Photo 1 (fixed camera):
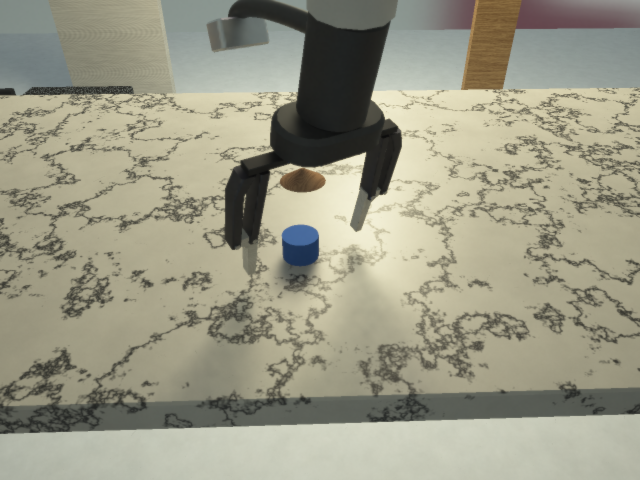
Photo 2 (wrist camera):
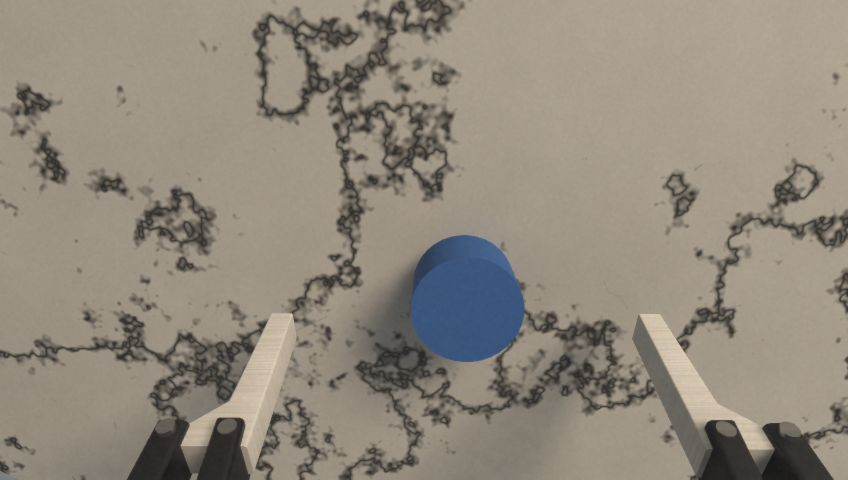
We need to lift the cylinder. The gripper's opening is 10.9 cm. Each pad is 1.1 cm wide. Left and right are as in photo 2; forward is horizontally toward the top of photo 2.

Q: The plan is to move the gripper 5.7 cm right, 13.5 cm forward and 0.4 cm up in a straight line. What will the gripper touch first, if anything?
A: Nothing
